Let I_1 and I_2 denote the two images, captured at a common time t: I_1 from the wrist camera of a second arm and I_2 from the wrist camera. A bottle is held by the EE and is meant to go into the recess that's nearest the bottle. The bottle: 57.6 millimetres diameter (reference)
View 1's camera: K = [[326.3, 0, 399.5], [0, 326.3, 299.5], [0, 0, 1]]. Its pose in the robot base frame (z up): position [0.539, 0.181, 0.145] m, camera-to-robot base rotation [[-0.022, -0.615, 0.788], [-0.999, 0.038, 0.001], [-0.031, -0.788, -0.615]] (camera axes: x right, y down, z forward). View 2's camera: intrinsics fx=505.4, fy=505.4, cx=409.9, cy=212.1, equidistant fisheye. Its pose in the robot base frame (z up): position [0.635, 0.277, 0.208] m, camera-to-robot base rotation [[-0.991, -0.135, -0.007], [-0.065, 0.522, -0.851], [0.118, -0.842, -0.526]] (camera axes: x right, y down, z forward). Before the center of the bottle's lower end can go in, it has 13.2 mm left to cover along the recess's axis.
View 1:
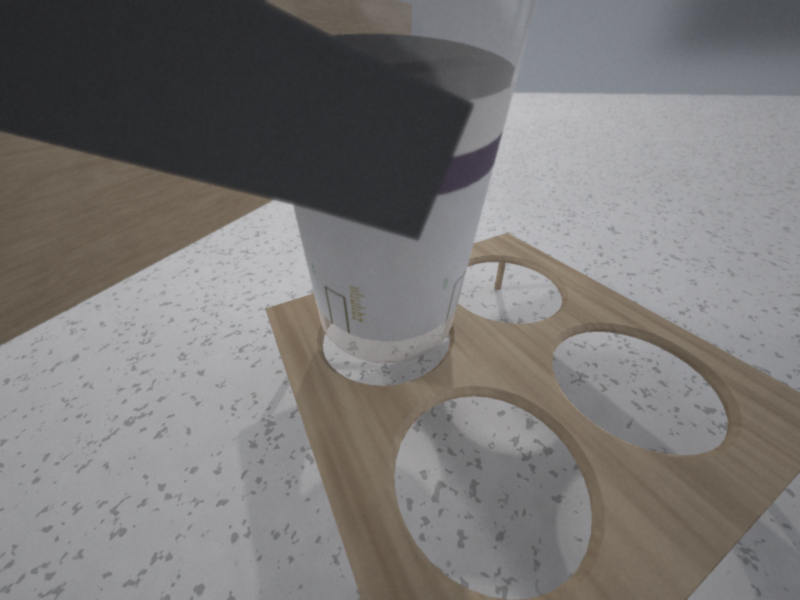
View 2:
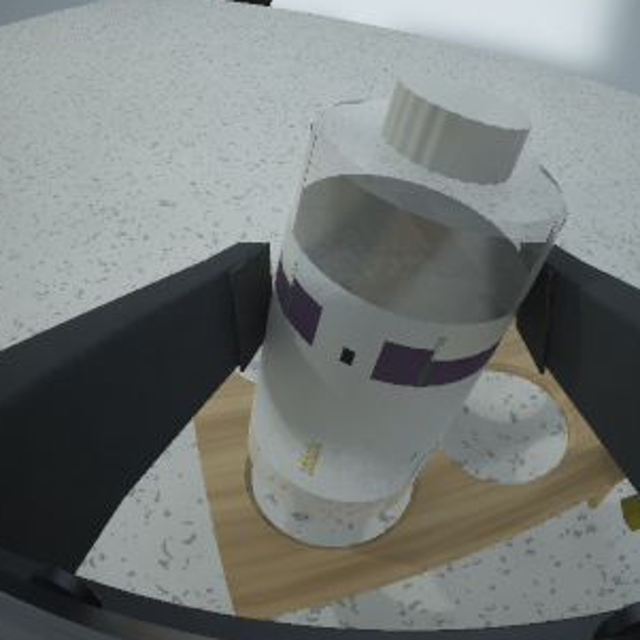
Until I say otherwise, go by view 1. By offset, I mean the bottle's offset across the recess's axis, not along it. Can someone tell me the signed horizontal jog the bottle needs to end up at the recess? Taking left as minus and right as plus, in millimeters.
-1.4 mm
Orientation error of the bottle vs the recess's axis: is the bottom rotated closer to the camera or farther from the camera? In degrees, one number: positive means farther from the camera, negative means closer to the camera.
11
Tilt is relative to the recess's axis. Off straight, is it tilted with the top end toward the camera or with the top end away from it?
Top toward
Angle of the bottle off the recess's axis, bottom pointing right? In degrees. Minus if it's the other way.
-3
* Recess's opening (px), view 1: (386, 330)
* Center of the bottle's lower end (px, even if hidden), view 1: (387, 308)
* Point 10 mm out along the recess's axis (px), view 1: (384, 313)
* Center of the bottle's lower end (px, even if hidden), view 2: (332, 449)
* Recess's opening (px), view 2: (332, 470)
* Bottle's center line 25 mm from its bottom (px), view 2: (348, 406)
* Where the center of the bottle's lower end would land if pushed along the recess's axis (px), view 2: (332, 467)
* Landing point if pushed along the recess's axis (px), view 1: (388, 330)
